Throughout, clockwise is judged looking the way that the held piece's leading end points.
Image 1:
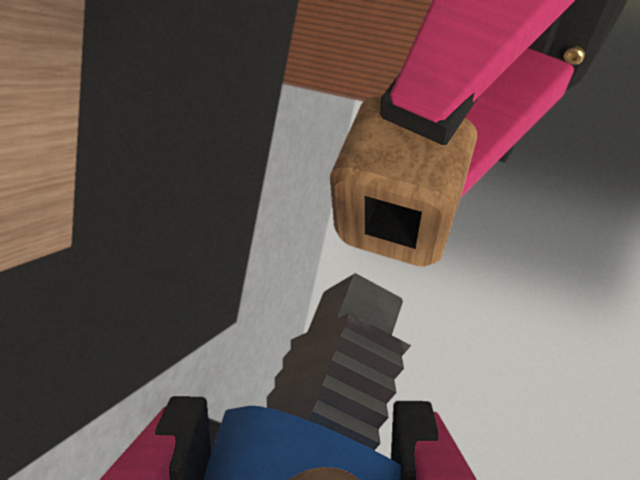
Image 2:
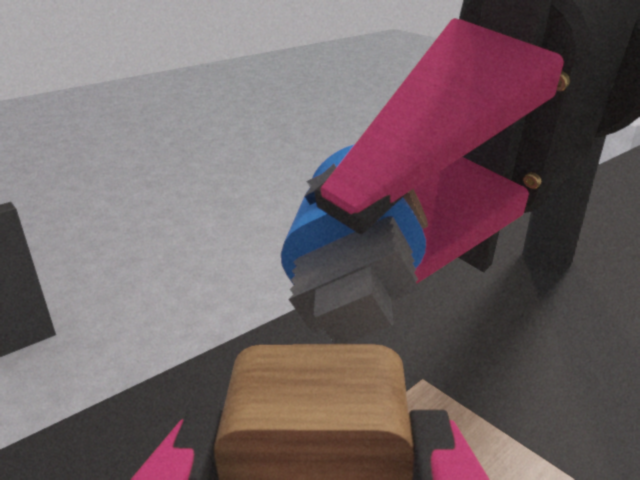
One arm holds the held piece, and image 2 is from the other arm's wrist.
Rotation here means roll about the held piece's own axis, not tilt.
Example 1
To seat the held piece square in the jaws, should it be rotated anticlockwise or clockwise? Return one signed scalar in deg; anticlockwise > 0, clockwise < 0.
25

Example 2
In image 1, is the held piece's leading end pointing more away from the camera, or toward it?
away

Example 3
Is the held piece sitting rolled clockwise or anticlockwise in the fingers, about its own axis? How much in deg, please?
25° clockwise
